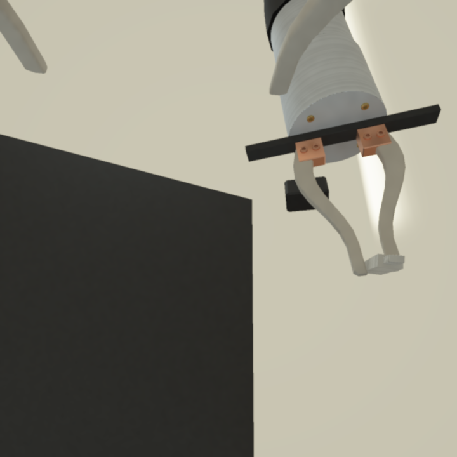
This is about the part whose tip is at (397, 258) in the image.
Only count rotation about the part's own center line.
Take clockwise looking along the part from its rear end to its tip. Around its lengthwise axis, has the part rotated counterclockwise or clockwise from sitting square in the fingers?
Counterclockwise
